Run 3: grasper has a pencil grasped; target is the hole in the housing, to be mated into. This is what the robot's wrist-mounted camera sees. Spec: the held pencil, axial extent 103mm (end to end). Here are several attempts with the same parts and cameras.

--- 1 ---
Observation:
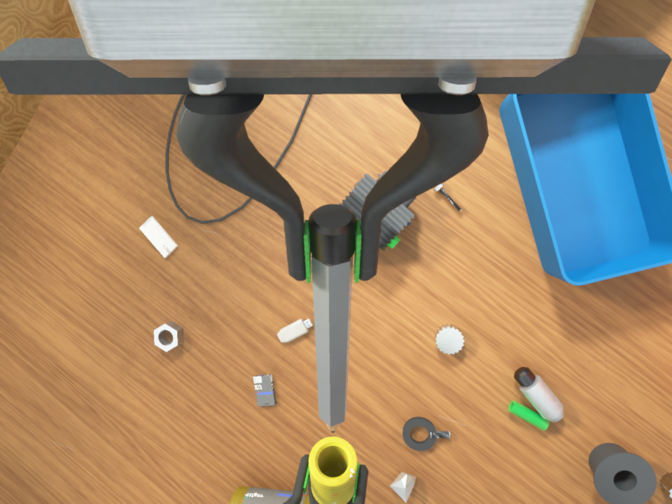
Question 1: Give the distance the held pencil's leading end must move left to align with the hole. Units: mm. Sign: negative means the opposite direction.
0.0

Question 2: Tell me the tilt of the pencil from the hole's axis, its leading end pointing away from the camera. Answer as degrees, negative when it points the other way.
0

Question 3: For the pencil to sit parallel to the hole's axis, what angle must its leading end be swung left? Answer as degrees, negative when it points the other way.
0

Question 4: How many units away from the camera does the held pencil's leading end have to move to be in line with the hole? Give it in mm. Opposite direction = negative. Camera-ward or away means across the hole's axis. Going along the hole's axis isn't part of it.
0.0

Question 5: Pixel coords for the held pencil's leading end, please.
(333, 431)

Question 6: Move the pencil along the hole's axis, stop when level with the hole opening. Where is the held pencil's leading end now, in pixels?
(333, 460)

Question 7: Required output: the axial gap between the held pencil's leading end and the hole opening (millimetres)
26.5 mm

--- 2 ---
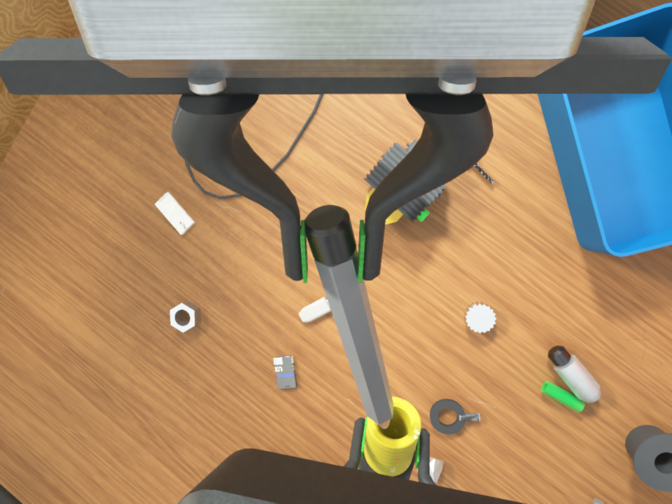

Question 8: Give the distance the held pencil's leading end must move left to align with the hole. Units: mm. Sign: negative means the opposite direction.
-2.5

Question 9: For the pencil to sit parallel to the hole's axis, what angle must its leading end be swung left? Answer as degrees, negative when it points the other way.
11

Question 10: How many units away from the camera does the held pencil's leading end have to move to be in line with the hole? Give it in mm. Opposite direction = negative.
4.0

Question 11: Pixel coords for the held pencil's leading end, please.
(385, 429)

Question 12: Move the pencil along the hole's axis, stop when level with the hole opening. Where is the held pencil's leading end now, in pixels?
(385, 429)

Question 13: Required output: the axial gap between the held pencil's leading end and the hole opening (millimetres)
0.3 mm

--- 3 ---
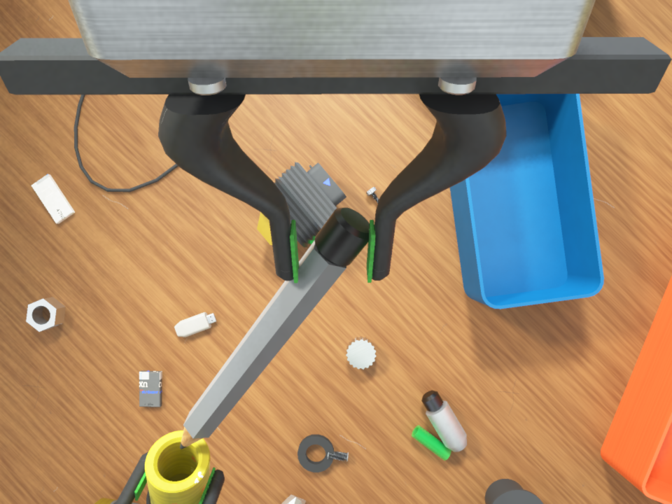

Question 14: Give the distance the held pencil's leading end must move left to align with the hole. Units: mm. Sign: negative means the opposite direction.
1.2

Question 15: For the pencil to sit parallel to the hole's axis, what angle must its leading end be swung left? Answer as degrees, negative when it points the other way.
-22

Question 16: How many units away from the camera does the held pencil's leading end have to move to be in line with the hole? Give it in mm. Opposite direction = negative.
-3.6

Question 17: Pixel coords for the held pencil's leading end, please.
(181, 447)

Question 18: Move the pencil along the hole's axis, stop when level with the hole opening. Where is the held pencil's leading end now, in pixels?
(181, 448)

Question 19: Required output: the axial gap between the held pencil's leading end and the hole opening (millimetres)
0.3 mm

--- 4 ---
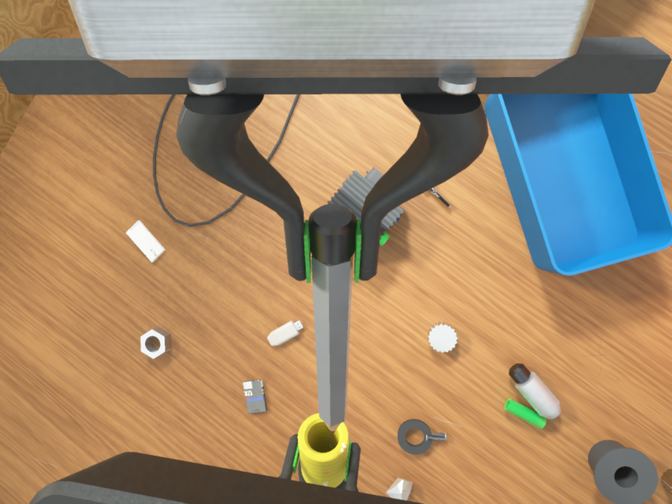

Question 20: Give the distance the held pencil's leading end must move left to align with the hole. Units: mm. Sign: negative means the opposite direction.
3.7

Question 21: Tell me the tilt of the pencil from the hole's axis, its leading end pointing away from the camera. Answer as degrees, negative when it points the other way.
3

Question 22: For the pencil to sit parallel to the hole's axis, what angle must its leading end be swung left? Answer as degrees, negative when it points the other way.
0

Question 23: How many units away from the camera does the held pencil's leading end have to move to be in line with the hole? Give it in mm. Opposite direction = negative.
4.2

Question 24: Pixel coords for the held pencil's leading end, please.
(333, 431)

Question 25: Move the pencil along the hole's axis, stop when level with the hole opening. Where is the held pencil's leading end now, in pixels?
(333, 445)

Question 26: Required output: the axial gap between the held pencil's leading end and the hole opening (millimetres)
11.0 mm

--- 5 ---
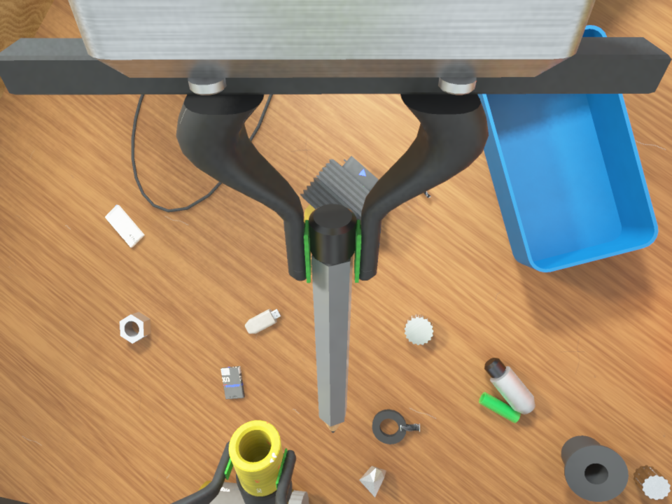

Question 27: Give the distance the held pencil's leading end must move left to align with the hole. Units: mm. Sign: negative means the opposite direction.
29.8

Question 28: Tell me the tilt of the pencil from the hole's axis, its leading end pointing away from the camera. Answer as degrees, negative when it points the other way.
0

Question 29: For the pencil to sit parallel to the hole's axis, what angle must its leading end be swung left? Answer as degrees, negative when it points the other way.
0

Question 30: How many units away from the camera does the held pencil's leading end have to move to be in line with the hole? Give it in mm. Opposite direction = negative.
6.5

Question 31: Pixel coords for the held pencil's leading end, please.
(333, 431)

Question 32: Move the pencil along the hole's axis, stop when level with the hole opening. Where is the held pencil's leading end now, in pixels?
(333, 445)

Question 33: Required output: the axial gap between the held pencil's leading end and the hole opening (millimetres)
11.8 mm

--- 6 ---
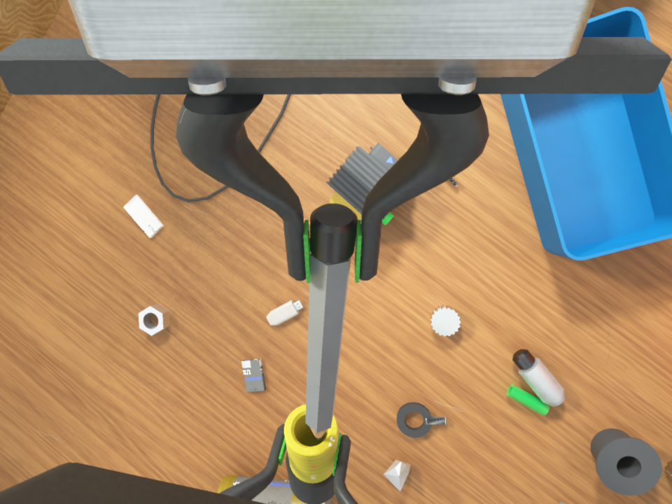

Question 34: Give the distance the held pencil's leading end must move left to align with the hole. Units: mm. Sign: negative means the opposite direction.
2.4

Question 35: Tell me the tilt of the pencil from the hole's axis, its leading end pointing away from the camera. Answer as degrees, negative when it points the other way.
-1

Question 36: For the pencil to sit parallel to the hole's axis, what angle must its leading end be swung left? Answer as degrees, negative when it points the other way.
-3

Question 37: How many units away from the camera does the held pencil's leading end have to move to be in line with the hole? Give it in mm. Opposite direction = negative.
4.3

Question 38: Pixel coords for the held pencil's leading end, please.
(318, 438)

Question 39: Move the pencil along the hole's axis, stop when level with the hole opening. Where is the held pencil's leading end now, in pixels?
(318, 439)

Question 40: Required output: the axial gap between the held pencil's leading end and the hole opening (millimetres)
0.2 mm

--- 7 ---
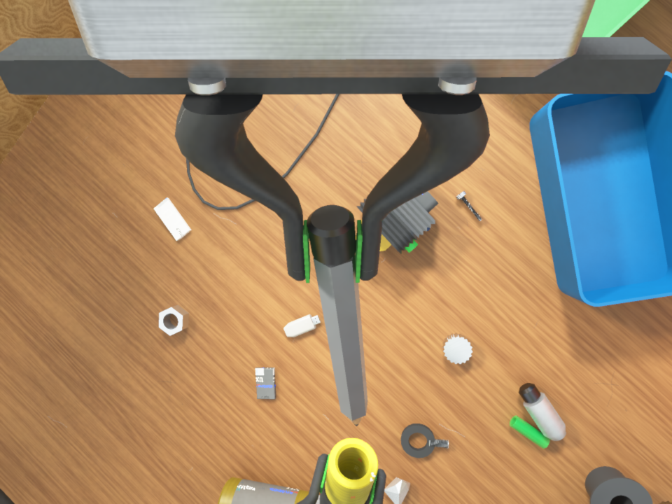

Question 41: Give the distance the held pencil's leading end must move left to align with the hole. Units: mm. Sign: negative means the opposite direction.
-2.3

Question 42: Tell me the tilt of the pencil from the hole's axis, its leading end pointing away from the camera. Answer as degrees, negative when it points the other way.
4

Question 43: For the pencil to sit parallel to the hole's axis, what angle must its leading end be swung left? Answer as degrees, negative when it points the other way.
9

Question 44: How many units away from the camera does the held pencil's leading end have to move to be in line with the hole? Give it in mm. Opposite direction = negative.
-4.1

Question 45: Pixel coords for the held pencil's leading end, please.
(356, 424)

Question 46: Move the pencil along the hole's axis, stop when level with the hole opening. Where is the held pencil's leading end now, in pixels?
(350, 450)

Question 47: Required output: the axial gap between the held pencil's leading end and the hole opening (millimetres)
23.8 mm
